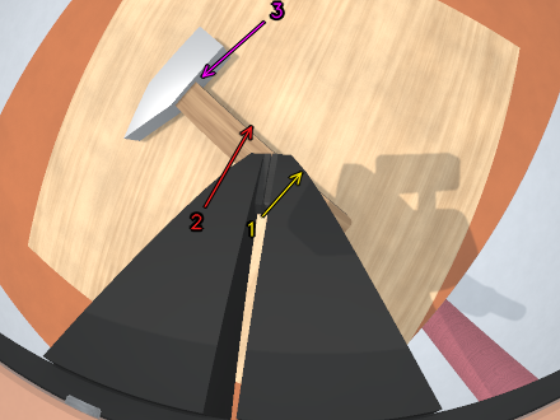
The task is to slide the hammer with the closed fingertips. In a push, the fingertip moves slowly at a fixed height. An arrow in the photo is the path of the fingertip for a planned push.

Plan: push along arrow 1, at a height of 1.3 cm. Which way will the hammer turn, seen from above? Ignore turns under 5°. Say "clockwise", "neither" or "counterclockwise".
counterclockwise
